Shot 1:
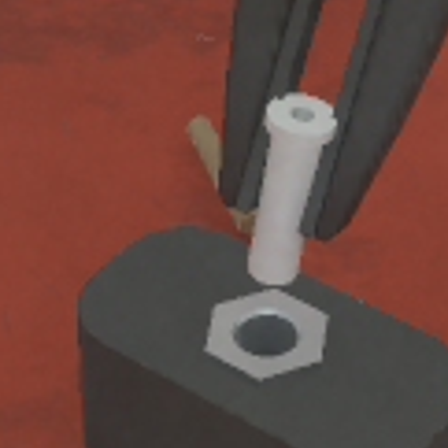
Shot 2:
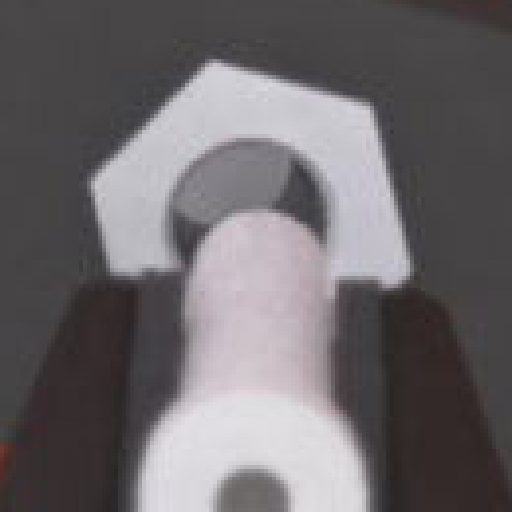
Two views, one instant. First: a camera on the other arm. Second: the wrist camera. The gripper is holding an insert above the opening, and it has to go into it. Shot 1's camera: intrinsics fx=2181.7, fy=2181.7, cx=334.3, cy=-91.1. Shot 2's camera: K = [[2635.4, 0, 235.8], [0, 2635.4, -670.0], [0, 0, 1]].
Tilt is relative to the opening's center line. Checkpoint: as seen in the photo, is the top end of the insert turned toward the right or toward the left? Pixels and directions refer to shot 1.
right
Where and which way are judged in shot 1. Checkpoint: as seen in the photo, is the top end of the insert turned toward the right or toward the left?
right
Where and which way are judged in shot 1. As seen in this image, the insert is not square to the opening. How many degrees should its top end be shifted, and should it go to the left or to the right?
8 degrees, to the left
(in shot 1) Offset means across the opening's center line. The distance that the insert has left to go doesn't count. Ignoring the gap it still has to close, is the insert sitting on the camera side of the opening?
Yes
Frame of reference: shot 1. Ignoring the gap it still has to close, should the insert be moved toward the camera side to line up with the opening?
No
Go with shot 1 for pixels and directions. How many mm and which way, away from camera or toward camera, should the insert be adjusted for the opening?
1 mm away from the camera.
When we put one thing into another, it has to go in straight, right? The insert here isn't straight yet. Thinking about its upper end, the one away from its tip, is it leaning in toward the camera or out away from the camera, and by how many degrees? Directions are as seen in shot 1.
Out away from the camera, 3 degrees.
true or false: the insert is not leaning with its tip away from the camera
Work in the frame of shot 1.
true
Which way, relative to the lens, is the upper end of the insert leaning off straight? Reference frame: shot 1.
Away from the lens
